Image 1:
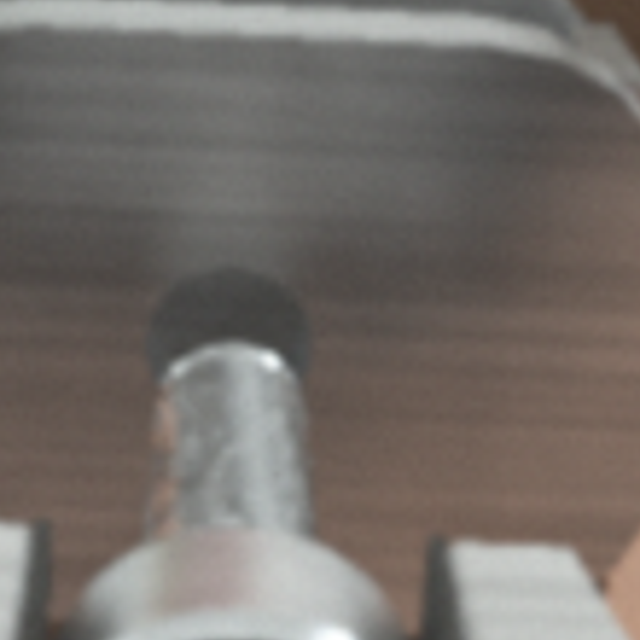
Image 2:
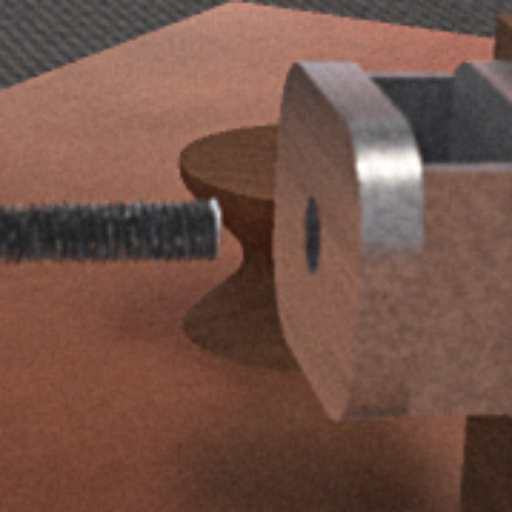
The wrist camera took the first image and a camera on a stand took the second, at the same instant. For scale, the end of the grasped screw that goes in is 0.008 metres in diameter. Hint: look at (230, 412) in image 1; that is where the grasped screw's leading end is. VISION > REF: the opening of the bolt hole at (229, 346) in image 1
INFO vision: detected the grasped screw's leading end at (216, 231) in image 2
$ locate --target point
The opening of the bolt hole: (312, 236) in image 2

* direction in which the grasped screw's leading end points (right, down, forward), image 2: [0.99, -0.02, 0.16]
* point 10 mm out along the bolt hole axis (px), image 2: (230, 237)
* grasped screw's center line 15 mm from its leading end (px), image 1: (231, 535)
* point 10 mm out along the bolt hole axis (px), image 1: (229, 413)
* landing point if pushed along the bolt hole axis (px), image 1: (229, 334)
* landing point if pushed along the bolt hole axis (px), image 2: (312, 230)
